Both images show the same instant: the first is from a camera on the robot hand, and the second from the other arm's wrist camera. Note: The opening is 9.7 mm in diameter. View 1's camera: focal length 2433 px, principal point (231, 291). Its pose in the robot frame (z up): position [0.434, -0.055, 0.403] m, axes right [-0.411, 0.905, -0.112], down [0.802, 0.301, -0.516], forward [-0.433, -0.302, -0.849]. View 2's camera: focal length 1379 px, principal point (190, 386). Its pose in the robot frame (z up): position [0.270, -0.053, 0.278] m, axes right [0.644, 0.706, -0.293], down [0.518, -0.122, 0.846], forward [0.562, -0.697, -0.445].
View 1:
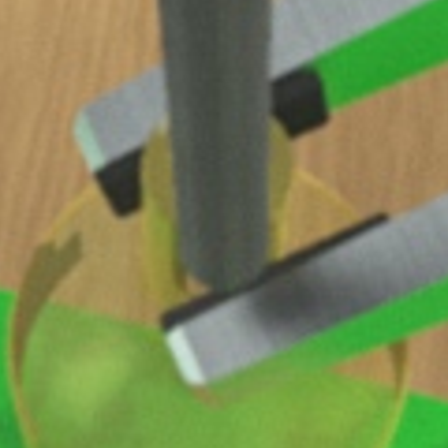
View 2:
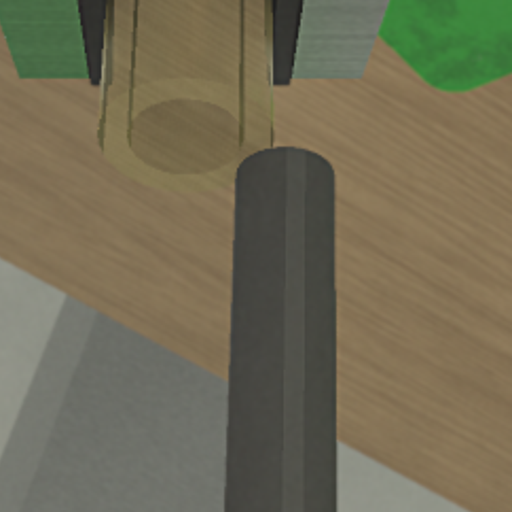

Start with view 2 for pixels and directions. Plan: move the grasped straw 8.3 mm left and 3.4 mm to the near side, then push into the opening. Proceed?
Yes. It's already straight, so go ahead.
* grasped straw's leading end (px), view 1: (224, 249)
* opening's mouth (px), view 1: (218, 165)
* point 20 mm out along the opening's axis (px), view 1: (221, 87)
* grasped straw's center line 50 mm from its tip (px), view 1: (215, 33)
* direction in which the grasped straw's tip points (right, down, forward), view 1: [0.01, 0.31, 0.95]
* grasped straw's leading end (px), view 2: (285, 177)
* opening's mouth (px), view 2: (185, 138)
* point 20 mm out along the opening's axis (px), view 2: (179, 345)
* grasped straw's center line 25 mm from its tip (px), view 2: (281, 445)
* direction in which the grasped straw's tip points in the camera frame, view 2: [0.04, -0.88, 0.47]
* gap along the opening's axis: 1.5 mm
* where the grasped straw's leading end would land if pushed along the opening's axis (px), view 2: (284, 163)
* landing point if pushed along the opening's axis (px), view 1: (223, 253)
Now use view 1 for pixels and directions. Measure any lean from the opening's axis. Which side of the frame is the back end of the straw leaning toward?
Left
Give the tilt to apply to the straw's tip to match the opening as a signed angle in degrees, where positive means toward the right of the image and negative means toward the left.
-2°
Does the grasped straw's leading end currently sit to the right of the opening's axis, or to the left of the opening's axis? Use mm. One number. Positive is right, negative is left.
1.0
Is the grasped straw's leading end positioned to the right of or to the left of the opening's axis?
right
